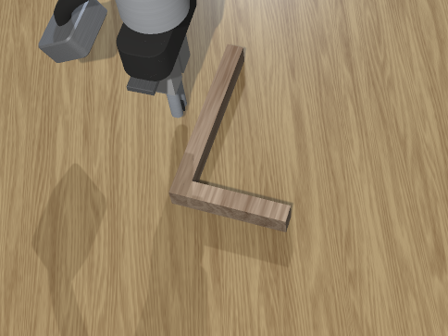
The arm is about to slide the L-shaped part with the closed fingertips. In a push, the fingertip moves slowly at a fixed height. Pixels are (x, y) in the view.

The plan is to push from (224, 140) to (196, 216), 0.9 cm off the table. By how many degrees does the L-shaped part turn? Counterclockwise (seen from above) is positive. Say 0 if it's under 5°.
0
